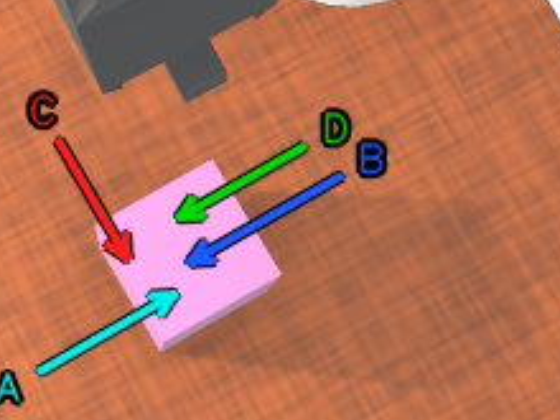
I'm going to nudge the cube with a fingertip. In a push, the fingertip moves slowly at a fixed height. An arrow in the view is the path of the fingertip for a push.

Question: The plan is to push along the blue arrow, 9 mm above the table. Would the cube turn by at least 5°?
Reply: No.
